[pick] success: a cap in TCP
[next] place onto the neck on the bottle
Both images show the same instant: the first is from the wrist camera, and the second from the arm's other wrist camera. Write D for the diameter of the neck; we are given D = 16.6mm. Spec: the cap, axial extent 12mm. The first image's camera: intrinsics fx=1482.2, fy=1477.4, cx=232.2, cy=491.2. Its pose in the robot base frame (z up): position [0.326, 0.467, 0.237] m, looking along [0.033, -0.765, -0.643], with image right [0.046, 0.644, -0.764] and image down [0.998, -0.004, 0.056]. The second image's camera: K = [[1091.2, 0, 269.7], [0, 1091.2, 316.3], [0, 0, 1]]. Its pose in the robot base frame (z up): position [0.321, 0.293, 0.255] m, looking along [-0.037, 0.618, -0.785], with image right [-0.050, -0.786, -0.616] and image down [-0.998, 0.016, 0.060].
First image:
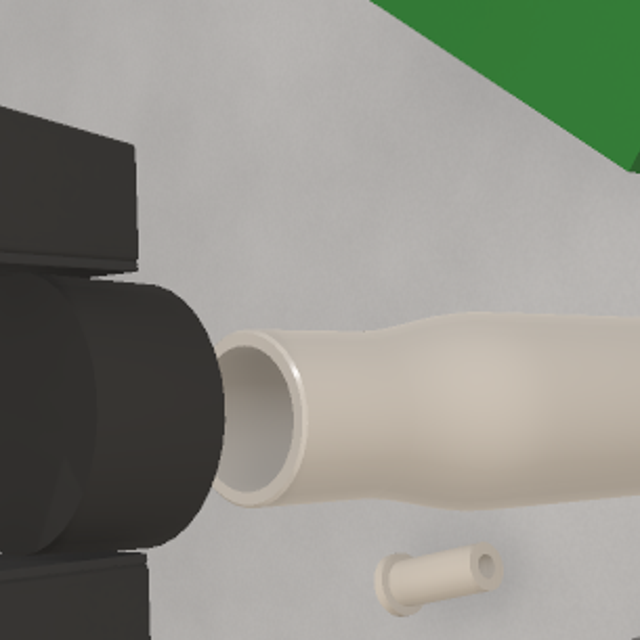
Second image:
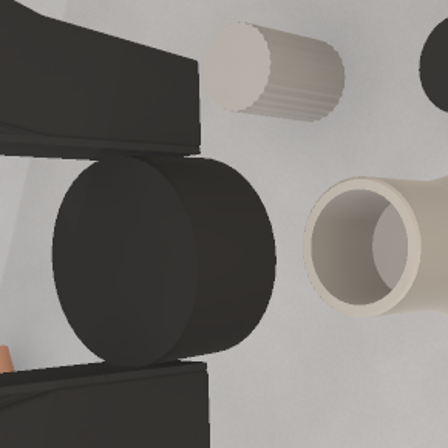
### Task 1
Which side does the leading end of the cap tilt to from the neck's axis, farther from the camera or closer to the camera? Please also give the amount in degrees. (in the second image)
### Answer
closer, 1°
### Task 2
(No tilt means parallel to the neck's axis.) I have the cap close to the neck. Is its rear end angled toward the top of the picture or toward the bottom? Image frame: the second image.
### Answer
Bottom
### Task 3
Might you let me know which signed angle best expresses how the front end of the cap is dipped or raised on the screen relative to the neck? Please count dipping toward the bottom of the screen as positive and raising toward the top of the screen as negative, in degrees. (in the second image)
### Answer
-2°
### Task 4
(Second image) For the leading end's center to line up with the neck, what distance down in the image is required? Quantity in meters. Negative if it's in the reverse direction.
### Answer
-0.0006
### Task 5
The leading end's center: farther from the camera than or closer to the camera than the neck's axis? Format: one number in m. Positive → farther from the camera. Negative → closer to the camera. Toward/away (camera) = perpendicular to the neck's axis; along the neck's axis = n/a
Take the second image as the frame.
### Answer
+0.0083
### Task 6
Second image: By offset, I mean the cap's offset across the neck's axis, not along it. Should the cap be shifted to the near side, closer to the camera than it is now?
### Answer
Yes
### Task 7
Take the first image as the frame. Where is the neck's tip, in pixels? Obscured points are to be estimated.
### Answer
(243, 419)
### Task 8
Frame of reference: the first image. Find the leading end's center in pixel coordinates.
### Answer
(140, 416)
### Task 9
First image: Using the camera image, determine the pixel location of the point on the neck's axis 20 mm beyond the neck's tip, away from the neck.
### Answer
(62, 425)
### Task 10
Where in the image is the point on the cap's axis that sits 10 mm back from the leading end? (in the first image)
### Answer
(35, 414)
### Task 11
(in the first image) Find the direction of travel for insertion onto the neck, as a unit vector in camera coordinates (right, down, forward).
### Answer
[0.76, -0.06, 0.64]
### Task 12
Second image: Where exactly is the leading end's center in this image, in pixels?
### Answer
(202, 256)
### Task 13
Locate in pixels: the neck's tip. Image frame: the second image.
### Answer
(357, 247)
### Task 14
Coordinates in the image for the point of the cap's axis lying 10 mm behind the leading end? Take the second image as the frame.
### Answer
(135, 261)
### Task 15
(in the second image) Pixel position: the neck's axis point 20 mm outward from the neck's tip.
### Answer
(249, 249)
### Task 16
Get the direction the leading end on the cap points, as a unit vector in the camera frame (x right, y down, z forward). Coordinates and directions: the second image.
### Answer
[0.63, -0.10, 0.77]
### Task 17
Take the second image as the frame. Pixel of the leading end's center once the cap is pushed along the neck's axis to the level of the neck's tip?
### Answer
(300, 253)
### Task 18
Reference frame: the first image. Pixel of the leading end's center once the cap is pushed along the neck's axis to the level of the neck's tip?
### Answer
(305, 412)
